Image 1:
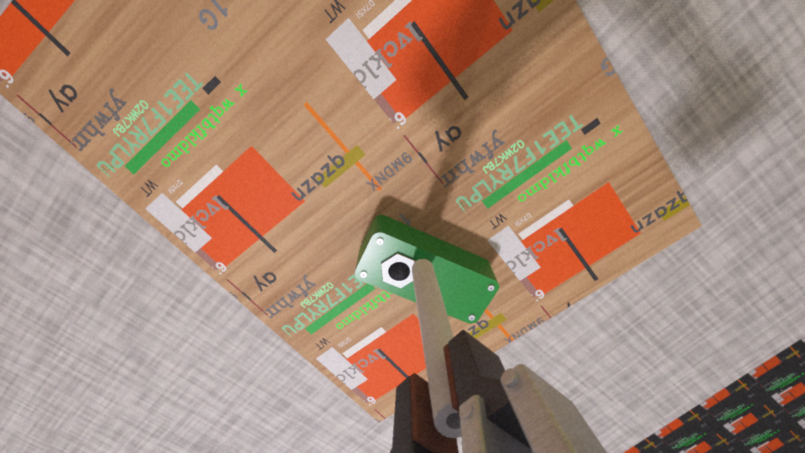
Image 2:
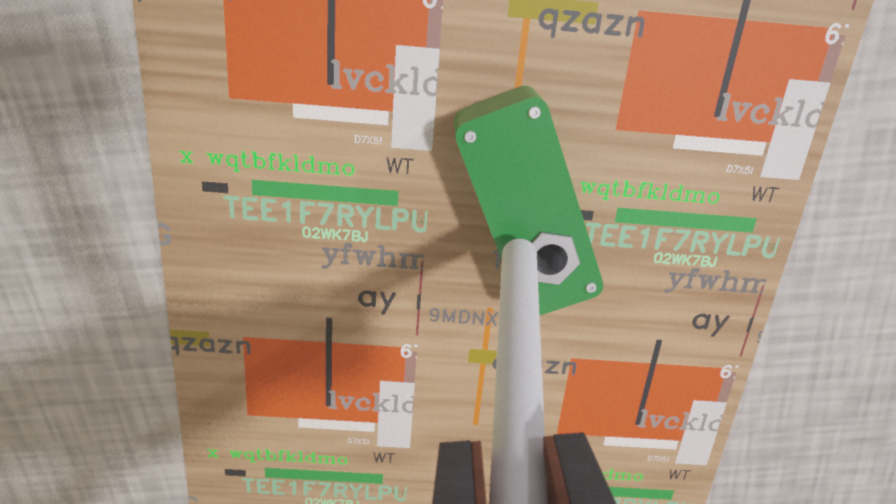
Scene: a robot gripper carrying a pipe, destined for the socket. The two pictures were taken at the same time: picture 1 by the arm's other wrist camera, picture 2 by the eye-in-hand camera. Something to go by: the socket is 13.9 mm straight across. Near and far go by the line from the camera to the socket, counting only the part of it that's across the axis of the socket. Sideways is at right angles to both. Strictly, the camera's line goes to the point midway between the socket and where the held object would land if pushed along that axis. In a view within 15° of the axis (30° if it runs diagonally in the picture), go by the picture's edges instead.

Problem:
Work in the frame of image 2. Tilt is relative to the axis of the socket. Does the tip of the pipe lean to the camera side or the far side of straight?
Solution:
It leans to the camera side, by 2.5°.
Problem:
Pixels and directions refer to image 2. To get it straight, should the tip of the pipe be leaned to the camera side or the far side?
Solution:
Lean it 2.5° to the far side.
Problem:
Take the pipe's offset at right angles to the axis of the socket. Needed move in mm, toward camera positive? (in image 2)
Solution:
-10 mm
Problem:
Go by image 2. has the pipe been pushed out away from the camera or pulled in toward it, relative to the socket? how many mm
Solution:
pulled in toward the camera, 10 mm
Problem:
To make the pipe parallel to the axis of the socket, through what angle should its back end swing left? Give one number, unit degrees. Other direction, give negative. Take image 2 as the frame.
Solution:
-8.0
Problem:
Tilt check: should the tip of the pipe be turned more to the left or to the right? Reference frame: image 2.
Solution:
left
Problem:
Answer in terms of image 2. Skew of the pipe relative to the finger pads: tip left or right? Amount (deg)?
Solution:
right, 7.0 deg
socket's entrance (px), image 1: (399, 271)
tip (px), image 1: (422, 269)
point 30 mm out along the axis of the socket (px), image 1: (399, 298)
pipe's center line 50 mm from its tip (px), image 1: (430, 306)
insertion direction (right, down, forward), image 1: [-0.01, -0.40, 0.92]
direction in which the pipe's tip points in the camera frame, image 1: [-0.03, -0.26, 0.96]
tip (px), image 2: (519, 253)
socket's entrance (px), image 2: (550, 259)
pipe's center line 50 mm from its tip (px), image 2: (519, 329)
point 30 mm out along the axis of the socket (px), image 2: (564, 294)
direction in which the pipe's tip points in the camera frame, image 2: [0.10, -0.48, 0.87]
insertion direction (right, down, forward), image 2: [-0.01, -0.40, 0.92]
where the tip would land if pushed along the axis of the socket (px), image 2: (517, 246)
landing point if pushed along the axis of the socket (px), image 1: (421, 263)
